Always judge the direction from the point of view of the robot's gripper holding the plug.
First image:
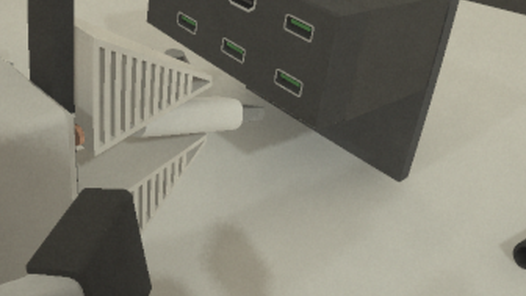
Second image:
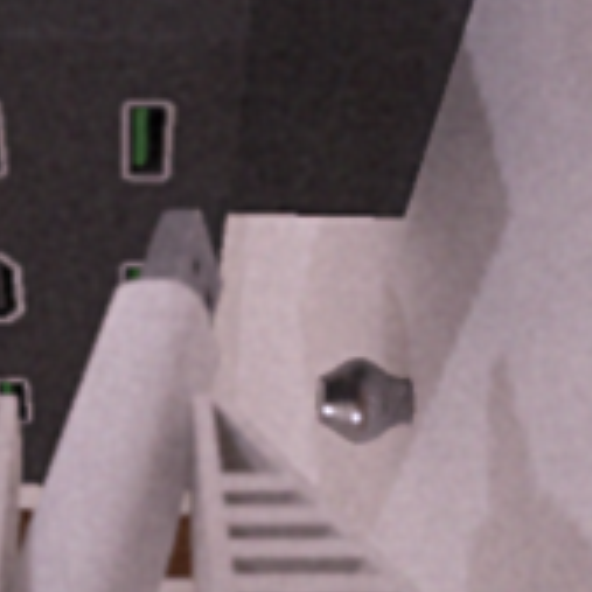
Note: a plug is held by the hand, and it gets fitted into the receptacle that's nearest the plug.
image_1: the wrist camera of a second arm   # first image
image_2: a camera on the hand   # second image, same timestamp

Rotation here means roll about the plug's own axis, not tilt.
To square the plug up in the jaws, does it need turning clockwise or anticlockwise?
clockwise
